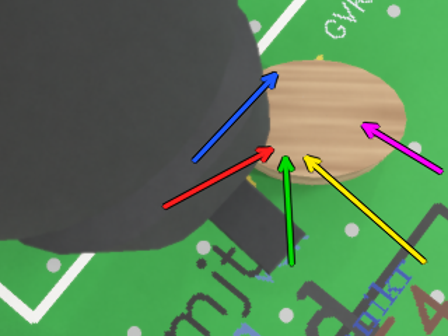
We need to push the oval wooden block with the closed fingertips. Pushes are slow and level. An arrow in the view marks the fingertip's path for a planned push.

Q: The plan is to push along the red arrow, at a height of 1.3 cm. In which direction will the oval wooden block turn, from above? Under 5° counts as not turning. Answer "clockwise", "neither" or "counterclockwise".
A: neither
